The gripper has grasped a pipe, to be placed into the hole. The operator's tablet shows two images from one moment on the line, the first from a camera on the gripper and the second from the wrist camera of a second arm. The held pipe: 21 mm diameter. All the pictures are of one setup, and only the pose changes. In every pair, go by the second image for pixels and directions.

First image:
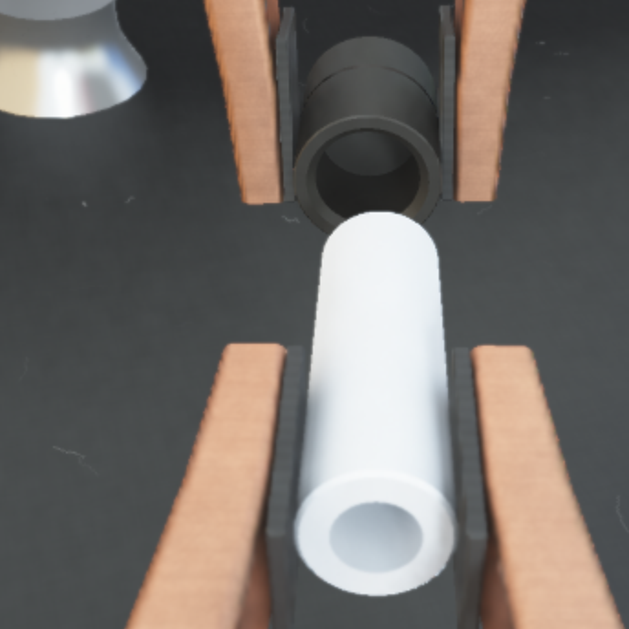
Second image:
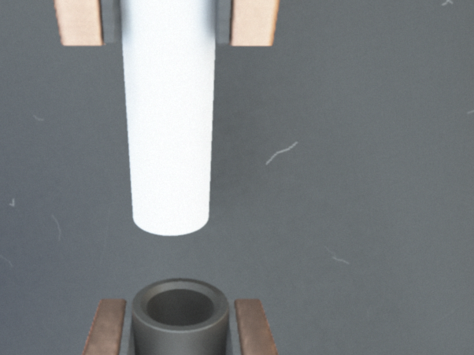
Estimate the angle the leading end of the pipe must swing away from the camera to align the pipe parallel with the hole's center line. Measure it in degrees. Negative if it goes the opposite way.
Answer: -5
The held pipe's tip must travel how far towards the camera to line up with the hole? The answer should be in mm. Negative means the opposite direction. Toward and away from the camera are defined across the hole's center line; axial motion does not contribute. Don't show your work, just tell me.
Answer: 0
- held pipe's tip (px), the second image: [170, 215]
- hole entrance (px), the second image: [180, 302]
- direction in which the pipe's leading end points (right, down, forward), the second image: [0.00, 0.80, 0.60]

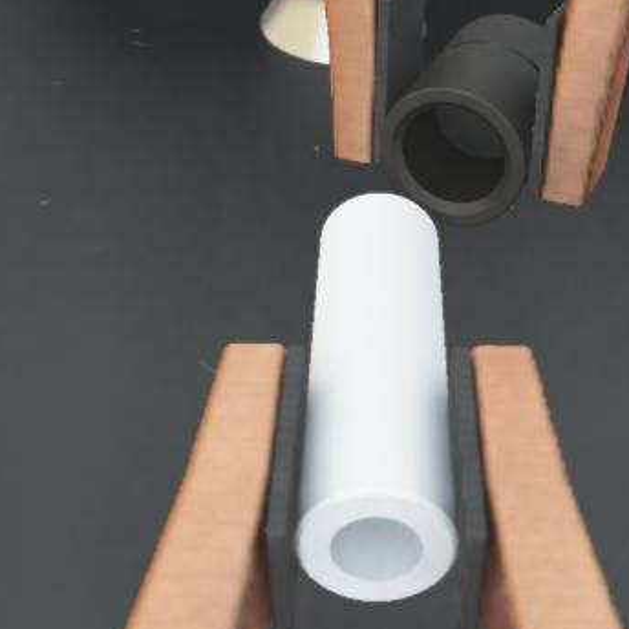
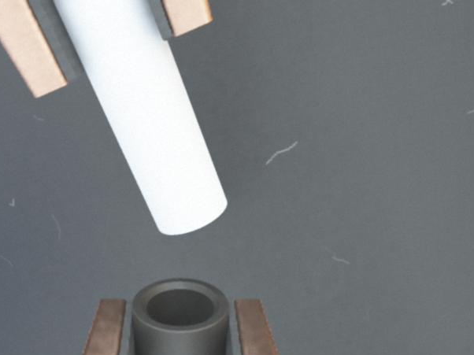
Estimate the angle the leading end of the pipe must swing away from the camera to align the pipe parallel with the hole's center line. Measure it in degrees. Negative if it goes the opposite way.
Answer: -1
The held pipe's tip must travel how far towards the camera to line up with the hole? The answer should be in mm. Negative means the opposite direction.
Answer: +3
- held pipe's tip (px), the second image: [192, 214]
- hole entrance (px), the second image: [180, 302]
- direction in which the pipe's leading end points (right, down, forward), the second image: [0.37, 0.79, 0.50]

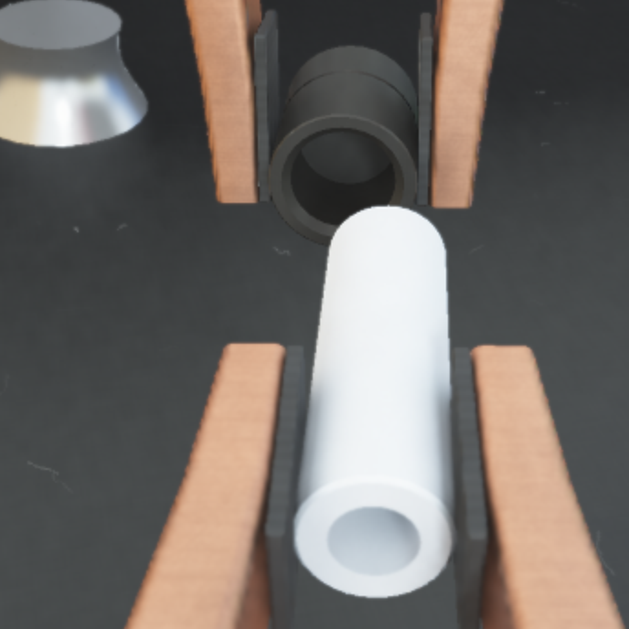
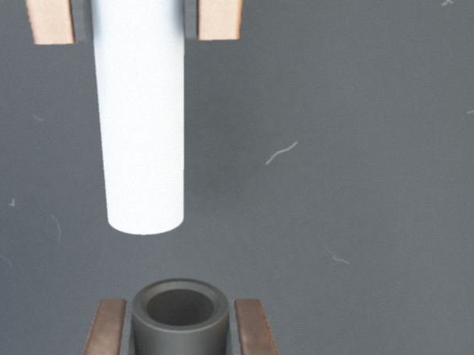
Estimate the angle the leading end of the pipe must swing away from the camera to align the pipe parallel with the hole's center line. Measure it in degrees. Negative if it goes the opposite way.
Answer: 0
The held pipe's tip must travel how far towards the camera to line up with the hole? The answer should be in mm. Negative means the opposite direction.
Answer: 0
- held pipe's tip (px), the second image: [146, 217]
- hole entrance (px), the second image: [180, 302]
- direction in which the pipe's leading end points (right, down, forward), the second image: [0.00, 0.85, 0.53]
